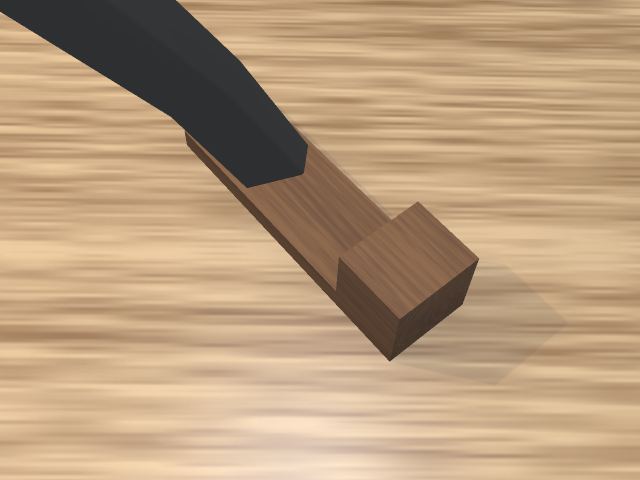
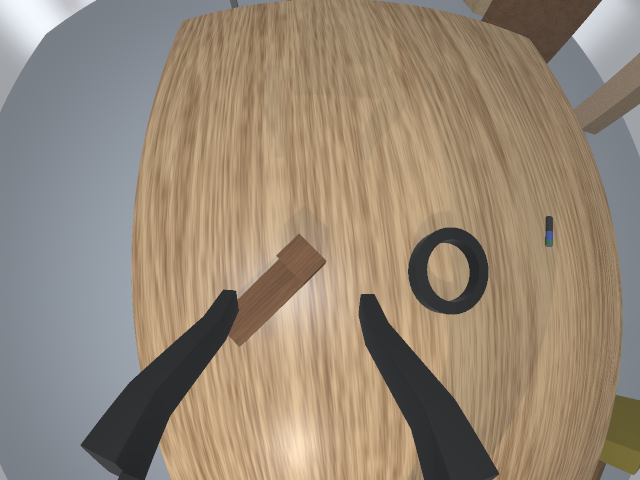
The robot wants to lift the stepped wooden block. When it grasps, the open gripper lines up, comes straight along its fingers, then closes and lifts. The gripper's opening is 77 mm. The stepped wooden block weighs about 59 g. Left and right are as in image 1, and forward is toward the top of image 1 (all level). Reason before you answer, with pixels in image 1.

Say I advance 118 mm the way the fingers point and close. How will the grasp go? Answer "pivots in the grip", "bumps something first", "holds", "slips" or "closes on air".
Open fingertips: (455, 357) and (459, 178)
Their height above the table: 45 mm
Way in: clear.
Between the pads: nothing. They close 4 mm short of it.
Answer: closes on air
